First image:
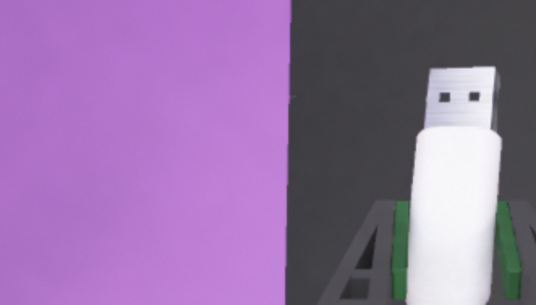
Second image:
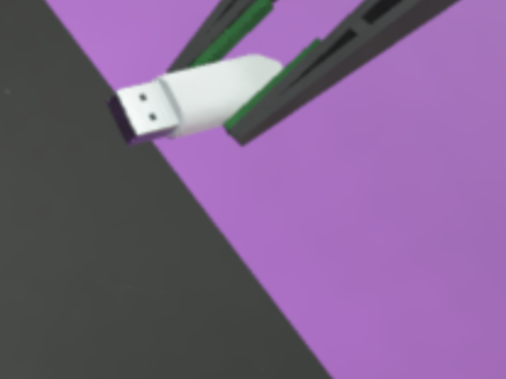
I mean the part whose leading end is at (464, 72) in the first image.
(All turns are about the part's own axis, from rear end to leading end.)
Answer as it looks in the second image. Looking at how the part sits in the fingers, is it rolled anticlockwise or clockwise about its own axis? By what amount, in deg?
clockwise, 15°

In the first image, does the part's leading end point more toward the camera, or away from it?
away
